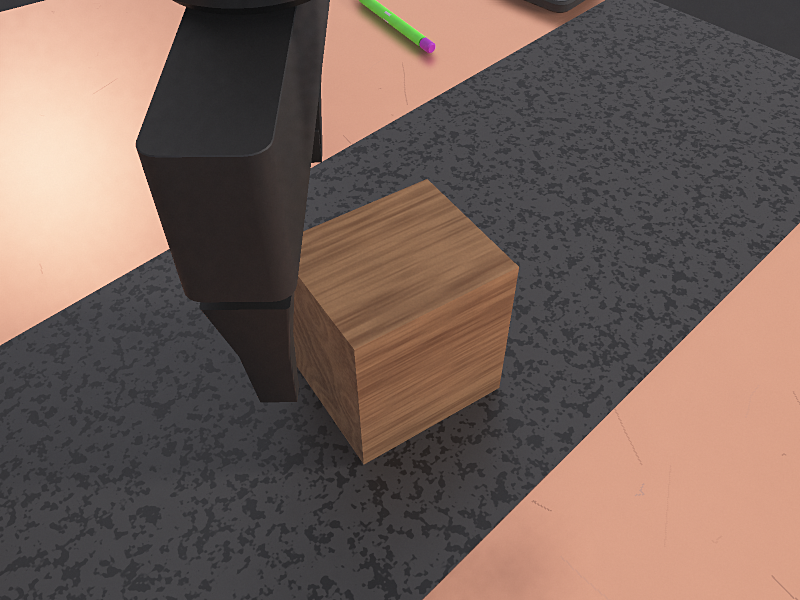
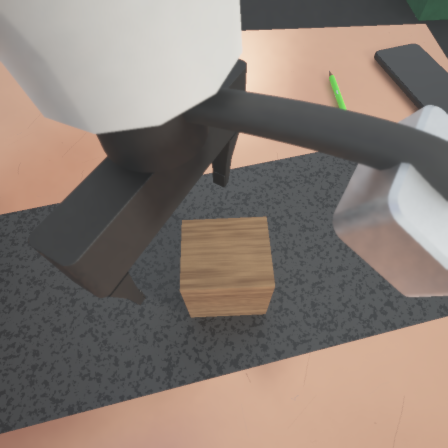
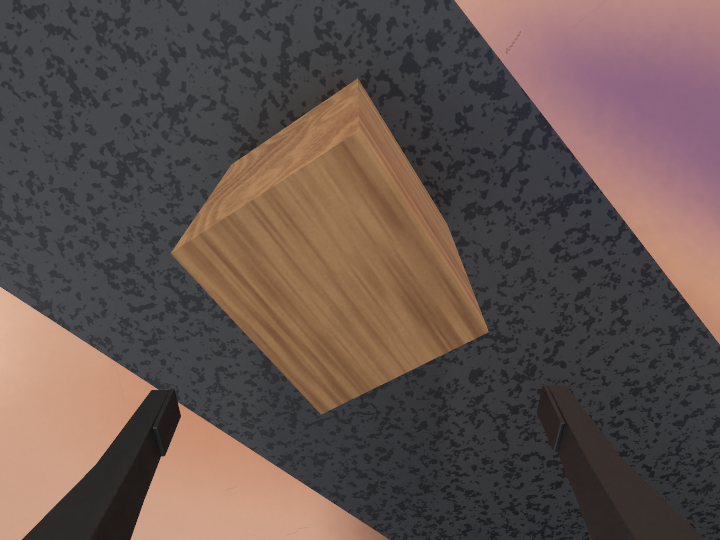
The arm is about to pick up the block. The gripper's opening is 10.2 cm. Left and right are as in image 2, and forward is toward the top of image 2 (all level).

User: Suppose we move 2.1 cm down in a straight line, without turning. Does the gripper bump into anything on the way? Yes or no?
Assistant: No
